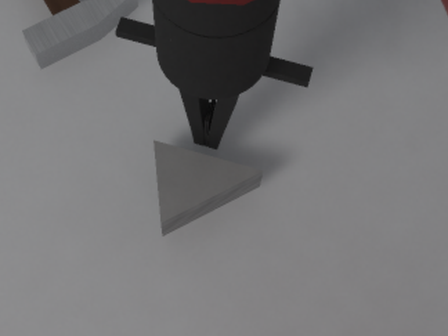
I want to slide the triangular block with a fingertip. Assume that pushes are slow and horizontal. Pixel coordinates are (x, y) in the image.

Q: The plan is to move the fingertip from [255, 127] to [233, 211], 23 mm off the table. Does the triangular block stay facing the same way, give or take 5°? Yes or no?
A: No
